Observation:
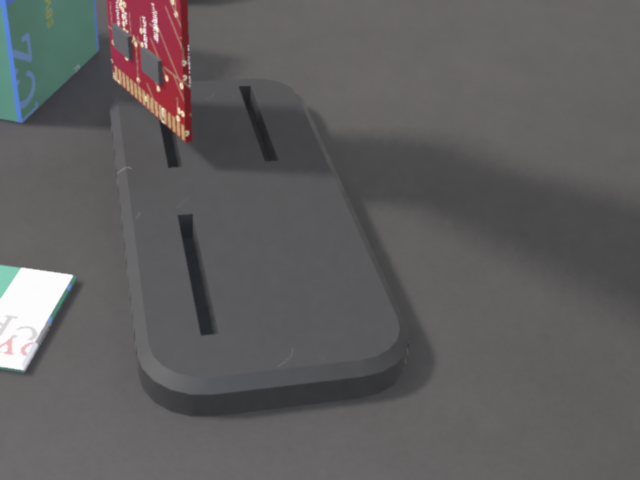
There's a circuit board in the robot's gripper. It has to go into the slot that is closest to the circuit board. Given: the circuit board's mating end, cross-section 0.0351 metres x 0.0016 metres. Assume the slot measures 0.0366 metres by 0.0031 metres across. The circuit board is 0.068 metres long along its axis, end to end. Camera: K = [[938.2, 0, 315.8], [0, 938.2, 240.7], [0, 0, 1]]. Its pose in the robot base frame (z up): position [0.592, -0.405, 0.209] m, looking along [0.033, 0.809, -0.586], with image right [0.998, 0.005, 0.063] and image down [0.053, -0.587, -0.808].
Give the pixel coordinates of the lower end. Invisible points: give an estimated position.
(150, 108)
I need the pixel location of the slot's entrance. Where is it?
(166, 126)
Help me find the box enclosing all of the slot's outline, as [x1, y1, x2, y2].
[153, 89, 182, 167]
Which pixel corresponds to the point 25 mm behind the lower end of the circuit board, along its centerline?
(144, 2)
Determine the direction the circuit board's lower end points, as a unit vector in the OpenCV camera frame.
[-0.05, 0.81, 0.59]
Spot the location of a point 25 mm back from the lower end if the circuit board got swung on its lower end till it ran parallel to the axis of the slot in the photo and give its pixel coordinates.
(146, 2)
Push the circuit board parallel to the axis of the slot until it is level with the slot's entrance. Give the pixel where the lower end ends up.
(152, 132)
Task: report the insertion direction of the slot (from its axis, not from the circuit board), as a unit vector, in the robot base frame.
[0.00, 0.00, -1.00]
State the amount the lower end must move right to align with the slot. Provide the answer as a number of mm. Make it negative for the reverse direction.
3.4
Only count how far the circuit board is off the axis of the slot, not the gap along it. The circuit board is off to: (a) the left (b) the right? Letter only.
a
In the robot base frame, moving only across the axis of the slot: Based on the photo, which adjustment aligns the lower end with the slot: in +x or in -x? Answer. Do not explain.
+x
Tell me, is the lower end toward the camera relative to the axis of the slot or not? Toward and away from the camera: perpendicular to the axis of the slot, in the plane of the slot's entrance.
Yes
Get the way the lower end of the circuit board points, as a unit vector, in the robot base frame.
[0.02, 0.00, -1.00]
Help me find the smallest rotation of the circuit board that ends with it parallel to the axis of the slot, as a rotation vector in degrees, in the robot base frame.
[0, 1, 0]
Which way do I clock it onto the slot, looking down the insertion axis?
Clockwise
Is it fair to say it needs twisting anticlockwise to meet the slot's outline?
No
